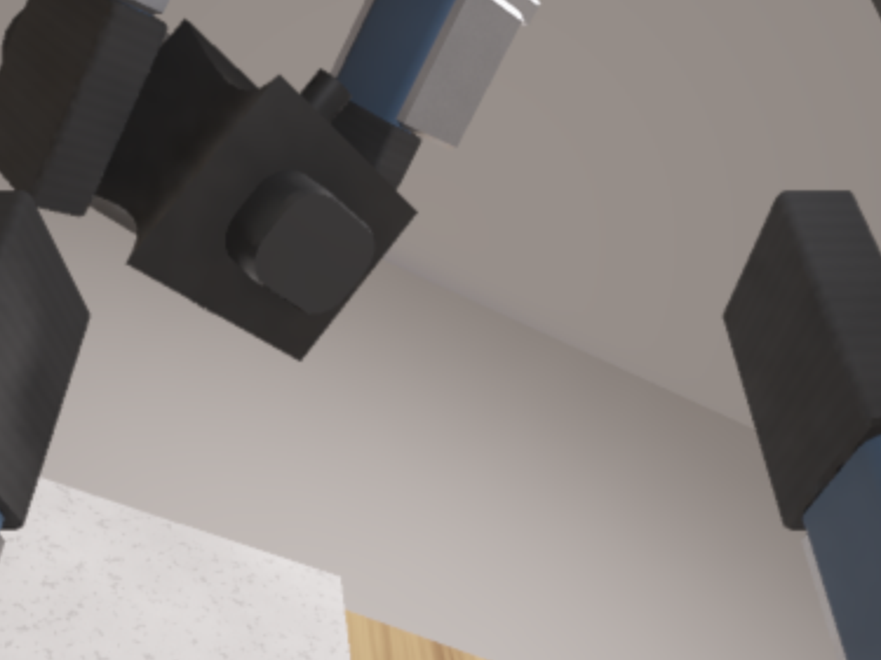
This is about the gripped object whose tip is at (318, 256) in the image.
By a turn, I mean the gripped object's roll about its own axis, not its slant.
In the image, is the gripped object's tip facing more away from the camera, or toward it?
Toward
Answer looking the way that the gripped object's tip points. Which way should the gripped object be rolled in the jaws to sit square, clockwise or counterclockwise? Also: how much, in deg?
Clockwise, 17.1°
